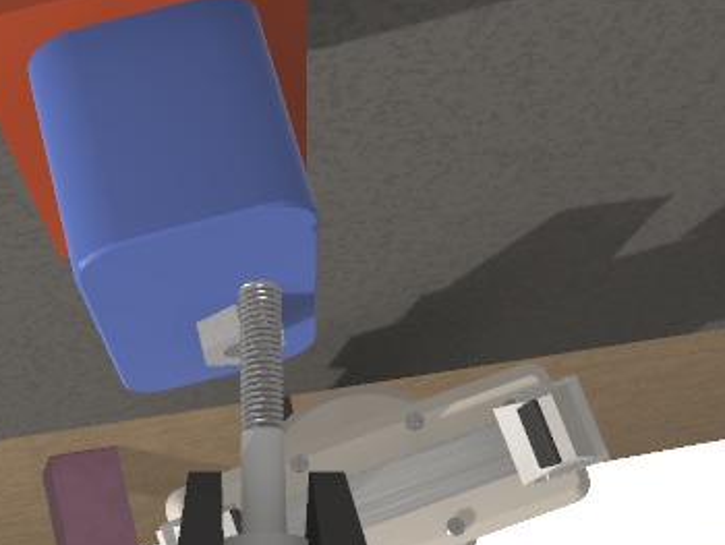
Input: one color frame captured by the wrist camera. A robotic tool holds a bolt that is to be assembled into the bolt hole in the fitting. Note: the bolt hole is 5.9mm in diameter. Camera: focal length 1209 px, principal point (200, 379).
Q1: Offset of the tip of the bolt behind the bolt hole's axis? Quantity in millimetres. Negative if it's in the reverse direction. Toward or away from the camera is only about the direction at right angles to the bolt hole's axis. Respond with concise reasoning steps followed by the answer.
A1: Tip at (260, 288), bolt hole at (244, 348)
Gap along the axis ≈ 2.2 mm
Pushed straight in, it lands at (255, 271)
Its miss has a component of 70.6 px toward the viewer
Scale that way ≈ 2.89 px/mm
Offset = 70.6 / 2.89 = 24.4 mm
Final answer: -24.4

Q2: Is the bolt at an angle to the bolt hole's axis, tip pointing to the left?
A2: no

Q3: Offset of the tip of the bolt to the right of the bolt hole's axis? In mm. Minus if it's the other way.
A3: +3.8
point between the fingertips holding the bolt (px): (263, 516)
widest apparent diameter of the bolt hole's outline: 43 px
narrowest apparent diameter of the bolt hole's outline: 15 px
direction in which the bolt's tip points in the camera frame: [0.00, -0.95, 0.32]
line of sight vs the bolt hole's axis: 70°
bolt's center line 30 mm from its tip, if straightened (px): (329, 536)
